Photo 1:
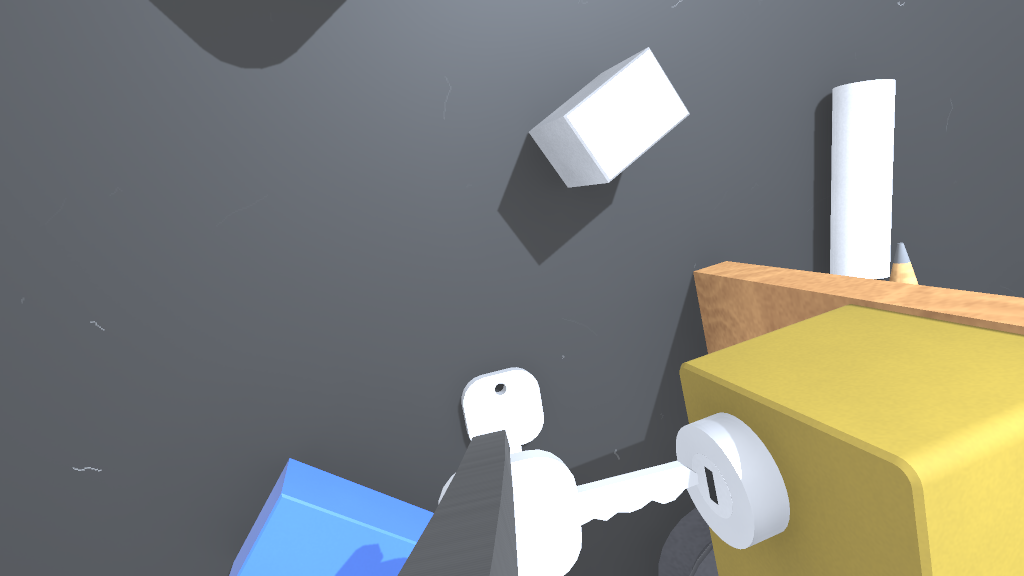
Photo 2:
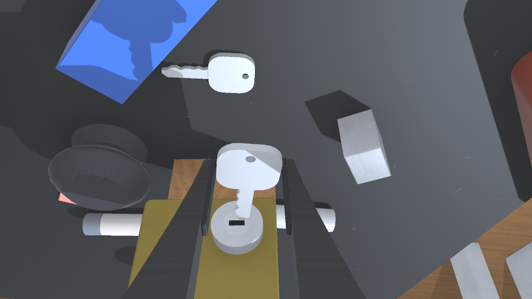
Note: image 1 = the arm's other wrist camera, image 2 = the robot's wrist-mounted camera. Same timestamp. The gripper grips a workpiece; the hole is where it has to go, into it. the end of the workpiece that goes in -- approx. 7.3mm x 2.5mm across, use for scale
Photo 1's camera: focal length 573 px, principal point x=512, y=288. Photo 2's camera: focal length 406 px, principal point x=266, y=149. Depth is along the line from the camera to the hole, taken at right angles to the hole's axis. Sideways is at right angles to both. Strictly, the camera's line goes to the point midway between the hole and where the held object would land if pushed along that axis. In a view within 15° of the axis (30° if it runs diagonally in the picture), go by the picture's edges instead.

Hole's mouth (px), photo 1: x=711, y=485
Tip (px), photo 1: x=694, y=476
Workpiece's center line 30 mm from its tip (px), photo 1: x=557, y=512
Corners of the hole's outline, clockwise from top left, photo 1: x=704, y=465, x=712, y=471, x=718, y=505, x=710, y=498
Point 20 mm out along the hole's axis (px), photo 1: x=624, y=521
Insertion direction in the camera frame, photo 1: [0.93, -0.28, 0.23]
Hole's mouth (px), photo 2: x=236, y=222
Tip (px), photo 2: x=241, y=217
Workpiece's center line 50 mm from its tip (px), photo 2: x=251, y=151
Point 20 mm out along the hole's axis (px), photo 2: x=234, y=200
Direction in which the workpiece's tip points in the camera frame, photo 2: [-0.12, 0.64, 0.75]
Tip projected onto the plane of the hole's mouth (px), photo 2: x=241, y=220
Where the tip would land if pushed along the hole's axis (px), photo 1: x=704, y=472
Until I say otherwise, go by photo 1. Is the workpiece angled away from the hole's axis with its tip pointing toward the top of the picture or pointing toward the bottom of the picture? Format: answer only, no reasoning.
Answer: Down
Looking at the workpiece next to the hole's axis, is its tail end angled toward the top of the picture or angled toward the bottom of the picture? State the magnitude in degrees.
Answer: Up, 6 degrees
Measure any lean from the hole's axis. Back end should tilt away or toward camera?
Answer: away
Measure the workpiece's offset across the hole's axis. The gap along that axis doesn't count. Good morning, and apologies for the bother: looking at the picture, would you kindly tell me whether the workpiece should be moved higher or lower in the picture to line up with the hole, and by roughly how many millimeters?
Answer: Lower, by 2.8 mm
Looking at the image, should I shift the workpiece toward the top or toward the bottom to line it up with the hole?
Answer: Shift it toward the bottom of the image.
